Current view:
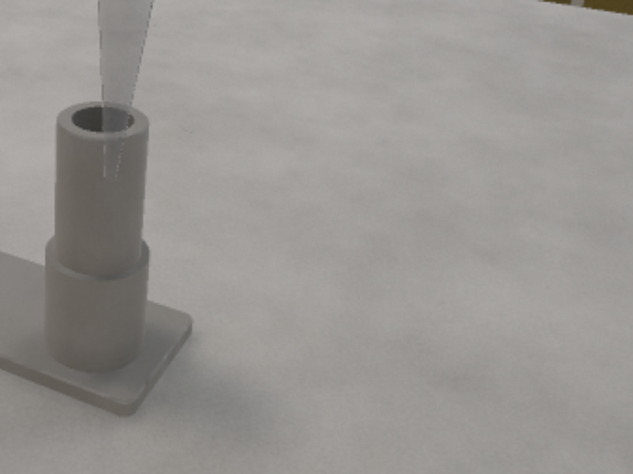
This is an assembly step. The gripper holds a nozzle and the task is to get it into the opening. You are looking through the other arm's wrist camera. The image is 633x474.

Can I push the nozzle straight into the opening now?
No. Tilt the nozzle's upper end 2 deg to the left, pivoting on its tip. Shift the nozzle 1.8 mm to the left and 41.6 mm further from the camera. Then guide it straight in.
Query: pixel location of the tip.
(110, 178)
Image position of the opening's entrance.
(102, 119)
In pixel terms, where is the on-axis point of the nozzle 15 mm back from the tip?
(117, 93)
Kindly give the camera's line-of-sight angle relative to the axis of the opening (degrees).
66
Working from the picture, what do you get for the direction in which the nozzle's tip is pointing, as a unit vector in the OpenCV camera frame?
[-0.08, 0.90, 0.42]
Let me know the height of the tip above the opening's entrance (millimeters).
8.3
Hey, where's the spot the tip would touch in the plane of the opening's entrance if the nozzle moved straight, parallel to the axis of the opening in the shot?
(108, 222)
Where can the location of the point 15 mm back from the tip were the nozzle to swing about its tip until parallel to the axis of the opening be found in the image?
(114, 93)
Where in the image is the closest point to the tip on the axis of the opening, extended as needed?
(104, 82)
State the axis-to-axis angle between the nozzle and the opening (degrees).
2
